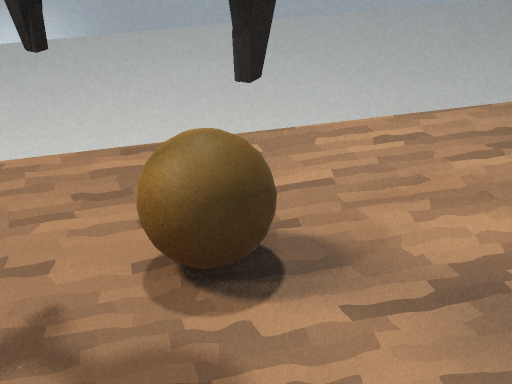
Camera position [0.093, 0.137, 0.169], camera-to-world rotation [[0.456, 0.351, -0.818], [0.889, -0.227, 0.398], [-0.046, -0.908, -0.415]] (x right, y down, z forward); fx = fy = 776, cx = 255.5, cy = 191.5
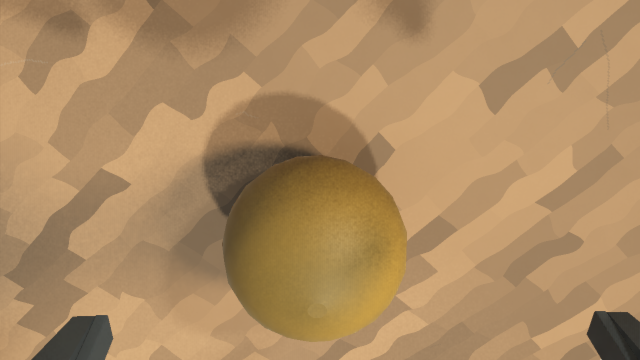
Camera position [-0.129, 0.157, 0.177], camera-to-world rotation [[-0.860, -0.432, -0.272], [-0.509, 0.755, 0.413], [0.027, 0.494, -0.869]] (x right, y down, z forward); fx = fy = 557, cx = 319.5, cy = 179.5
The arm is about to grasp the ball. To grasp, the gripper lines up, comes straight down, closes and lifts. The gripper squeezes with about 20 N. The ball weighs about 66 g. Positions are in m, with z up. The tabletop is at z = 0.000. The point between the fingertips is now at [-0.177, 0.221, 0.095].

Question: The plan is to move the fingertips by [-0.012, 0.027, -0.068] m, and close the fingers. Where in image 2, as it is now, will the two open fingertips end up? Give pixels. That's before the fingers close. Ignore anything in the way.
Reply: [180, 243] and [467, 242]

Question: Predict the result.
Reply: It's held firmly, and lifts cleanly.
